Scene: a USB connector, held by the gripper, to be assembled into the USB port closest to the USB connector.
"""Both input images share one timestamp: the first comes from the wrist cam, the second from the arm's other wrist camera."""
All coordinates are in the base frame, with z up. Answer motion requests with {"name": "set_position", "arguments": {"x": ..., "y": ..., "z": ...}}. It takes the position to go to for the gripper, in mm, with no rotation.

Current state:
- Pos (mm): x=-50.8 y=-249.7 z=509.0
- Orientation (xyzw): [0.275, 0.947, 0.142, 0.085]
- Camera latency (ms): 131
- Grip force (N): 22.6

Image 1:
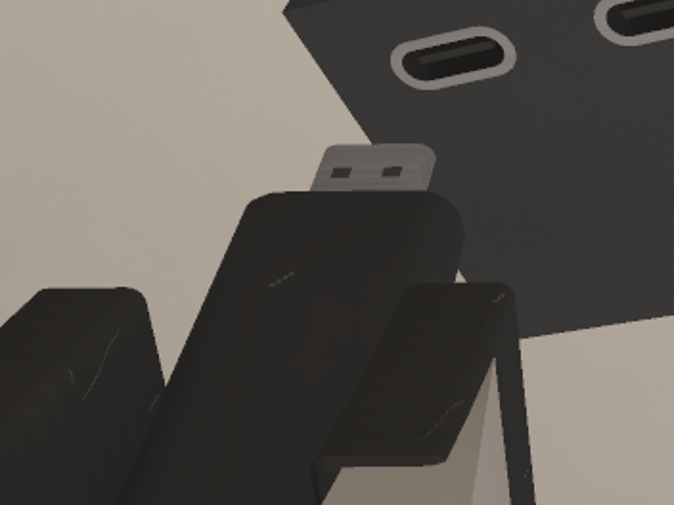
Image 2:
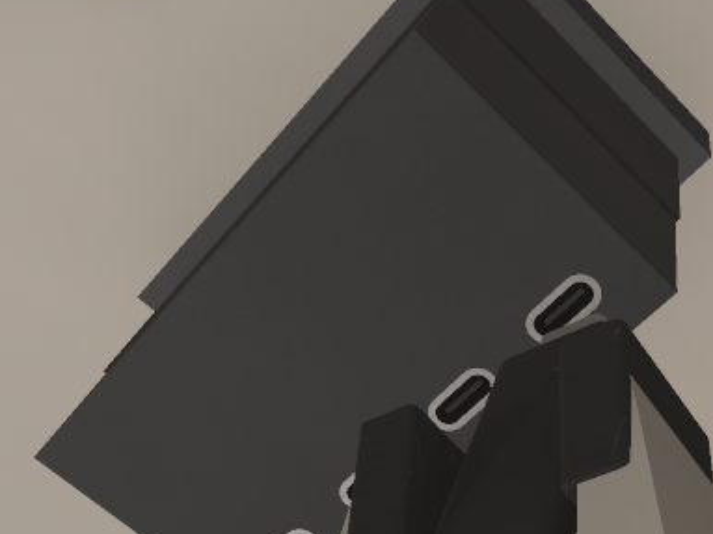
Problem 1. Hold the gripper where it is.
{"name": "set_position", "arguments": {"x": -50.8, "y": -249.7, "z": 509.0}}
